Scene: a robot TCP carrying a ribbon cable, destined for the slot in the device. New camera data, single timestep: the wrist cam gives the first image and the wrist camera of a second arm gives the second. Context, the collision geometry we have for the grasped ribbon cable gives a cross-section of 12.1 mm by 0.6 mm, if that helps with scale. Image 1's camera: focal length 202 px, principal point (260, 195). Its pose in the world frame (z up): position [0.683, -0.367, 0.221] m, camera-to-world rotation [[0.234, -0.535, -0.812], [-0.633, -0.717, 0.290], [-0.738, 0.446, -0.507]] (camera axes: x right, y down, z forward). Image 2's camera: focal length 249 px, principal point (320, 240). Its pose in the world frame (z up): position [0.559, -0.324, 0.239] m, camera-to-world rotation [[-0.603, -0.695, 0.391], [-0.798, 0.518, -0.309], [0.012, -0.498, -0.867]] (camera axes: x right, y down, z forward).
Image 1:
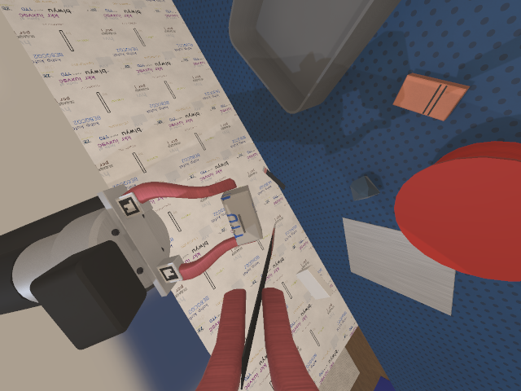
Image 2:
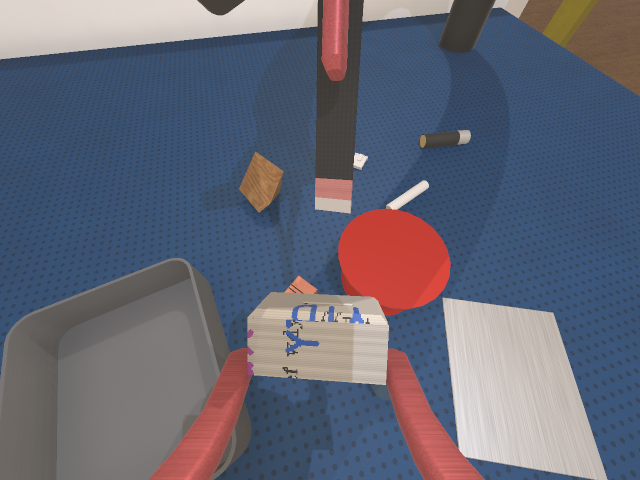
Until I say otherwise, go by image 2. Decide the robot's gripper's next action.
Tilt the ribbon cable's rear end 14 degrees away from the viewer, pivoting on its tip. Turn it 20 degrees anticlockwise, as seen from its rear end. Move the ribbon cable 0.06 cm to the left and 1.74 cm toward the viewer. Then slide it straight in.

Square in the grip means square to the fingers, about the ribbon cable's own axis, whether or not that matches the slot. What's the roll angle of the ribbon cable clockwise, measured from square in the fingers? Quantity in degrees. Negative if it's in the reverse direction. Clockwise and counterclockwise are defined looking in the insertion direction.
4
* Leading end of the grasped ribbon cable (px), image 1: (274, 234)
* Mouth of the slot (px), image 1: (242, 223)
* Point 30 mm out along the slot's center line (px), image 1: (239, 250)
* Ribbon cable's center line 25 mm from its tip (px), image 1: (266, 270)
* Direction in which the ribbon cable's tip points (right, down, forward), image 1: [0.18, -0.35, 0.92]
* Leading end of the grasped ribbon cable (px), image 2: (332, 211)
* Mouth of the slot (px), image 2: (327, 303)
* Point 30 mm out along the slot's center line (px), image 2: (330, 186)
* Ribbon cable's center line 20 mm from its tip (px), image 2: (334, 144)
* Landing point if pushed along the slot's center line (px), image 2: (330, 285)
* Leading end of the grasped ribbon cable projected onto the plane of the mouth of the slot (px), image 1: (269, 215)

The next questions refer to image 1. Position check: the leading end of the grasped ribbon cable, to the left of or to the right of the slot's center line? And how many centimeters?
Right, 1.70 cm

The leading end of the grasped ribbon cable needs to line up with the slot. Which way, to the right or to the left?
Left
